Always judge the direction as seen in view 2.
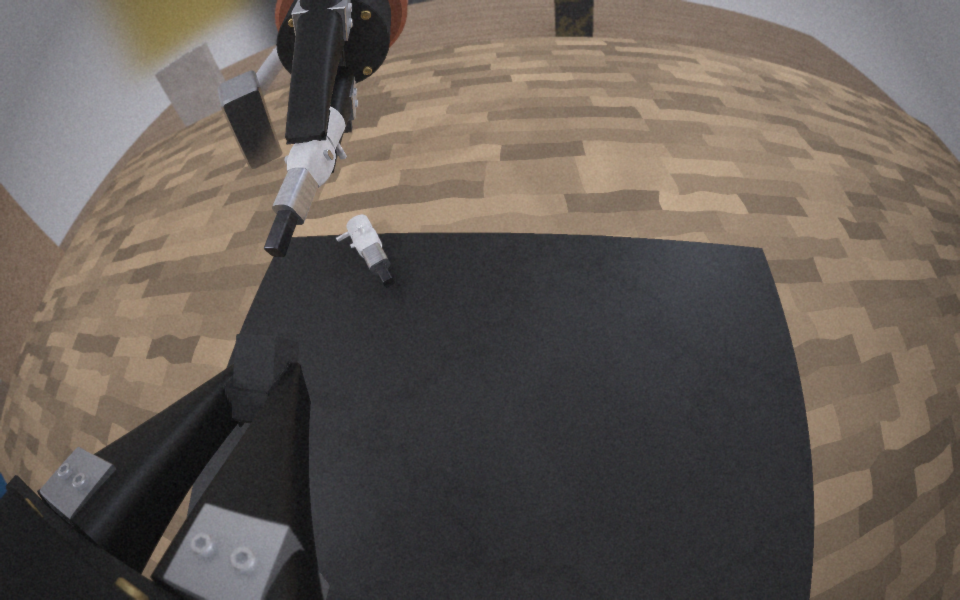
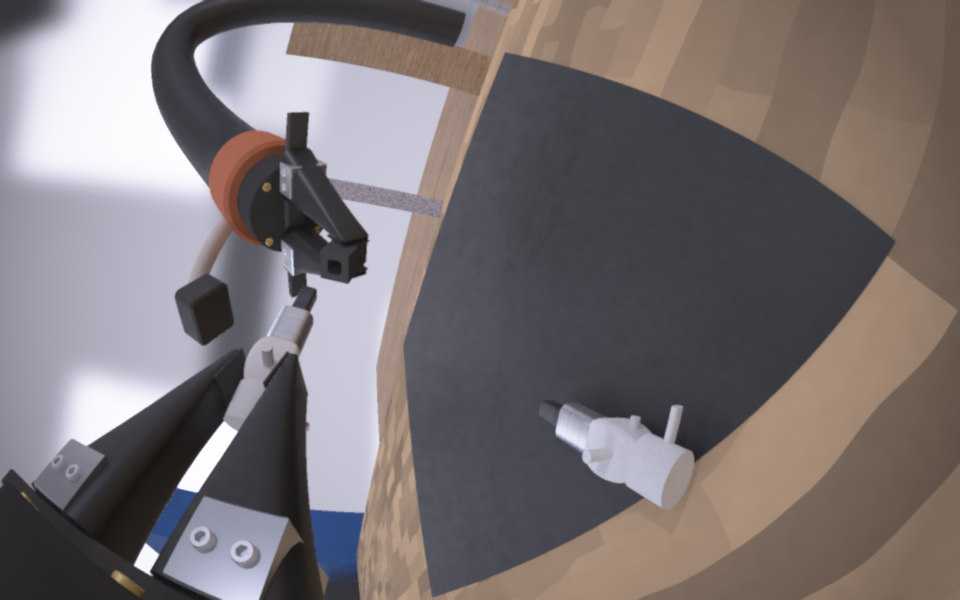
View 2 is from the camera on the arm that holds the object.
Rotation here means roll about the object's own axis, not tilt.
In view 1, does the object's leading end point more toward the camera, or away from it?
toward

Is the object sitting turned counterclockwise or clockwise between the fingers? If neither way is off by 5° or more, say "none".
clockwise

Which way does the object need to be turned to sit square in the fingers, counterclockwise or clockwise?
counterclockwise
